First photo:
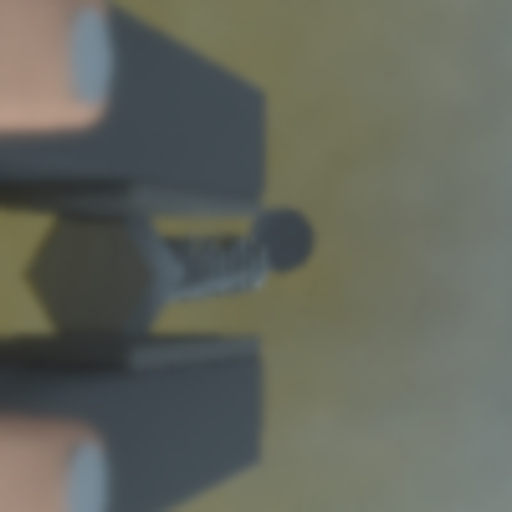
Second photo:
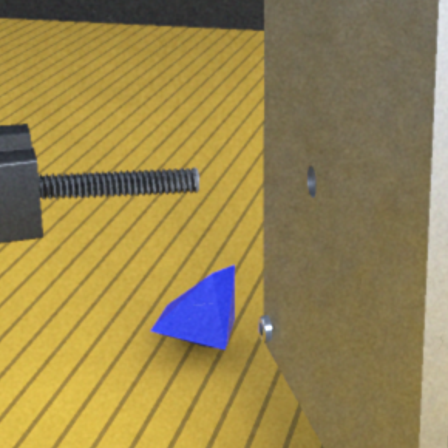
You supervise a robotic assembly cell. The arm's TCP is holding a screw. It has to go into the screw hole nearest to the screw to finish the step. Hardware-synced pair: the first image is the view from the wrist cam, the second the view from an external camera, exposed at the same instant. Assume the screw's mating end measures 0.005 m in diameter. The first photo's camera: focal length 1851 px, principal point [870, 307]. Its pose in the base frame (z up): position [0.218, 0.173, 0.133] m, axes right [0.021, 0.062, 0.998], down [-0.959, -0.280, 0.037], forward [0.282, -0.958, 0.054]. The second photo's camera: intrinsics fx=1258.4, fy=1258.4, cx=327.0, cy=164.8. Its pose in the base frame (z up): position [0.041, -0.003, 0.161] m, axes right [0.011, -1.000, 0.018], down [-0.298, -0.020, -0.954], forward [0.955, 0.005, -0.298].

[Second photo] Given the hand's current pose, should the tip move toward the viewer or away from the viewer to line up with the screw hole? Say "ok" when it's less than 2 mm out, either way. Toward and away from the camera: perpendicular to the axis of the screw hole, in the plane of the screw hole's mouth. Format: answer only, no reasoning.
away
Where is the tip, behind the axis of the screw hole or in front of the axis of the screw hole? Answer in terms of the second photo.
in front
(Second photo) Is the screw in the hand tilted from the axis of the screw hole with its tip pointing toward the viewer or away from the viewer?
away
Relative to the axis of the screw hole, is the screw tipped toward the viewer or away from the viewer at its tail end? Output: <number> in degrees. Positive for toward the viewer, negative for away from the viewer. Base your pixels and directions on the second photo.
2.3
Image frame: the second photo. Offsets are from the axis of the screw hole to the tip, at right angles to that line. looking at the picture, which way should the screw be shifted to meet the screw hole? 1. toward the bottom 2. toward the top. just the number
1
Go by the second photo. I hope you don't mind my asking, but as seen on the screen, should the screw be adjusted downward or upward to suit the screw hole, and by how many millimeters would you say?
Downward, 2 mm
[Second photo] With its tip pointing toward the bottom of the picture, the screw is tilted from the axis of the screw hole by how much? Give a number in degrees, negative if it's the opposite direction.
1.6
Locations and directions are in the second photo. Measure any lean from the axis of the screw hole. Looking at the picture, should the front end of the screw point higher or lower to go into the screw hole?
higher
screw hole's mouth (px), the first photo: [281, 239]
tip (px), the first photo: [240, 263]
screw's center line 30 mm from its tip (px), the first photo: [130, 272]
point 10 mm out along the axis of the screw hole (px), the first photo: [251, 237]
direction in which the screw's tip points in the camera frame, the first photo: [-0.09, -0.04, 0.99]
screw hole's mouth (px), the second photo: [311, 181]
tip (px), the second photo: [196, 180]
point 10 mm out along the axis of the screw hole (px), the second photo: [261, 185]
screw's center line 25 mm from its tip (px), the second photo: [61, 186]
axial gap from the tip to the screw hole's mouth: 23 mm
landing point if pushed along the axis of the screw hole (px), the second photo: [315, 171]
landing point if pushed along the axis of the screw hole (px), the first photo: [308, 265]
